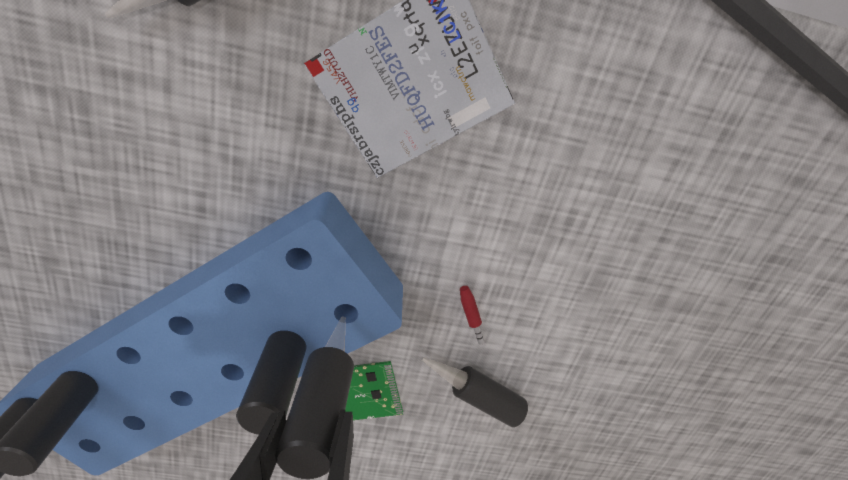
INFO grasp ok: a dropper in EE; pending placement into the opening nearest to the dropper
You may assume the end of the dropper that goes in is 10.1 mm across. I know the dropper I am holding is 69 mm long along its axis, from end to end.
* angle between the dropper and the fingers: 14 degrees
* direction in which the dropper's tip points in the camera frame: [0.02, -0.48, 0.88]
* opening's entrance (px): (346, 313)
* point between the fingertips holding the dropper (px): (314, 422)
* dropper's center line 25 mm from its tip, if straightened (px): (334, 358)
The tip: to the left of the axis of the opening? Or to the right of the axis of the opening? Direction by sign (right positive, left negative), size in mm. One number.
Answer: -1
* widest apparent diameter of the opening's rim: 24 px
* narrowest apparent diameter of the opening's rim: 19 px
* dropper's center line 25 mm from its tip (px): (332, 358)
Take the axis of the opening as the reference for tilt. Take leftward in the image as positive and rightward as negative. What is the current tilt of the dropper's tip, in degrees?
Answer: -2°
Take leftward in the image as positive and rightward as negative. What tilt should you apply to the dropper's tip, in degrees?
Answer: 2°
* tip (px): (343, 318)
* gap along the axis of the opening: 3 mm
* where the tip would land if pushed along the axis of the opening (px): (344, 314)
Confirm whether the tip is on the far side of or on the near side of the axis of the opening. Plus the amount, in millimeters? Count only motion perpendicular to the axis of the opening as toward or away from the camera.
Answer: 1 mm to the far side
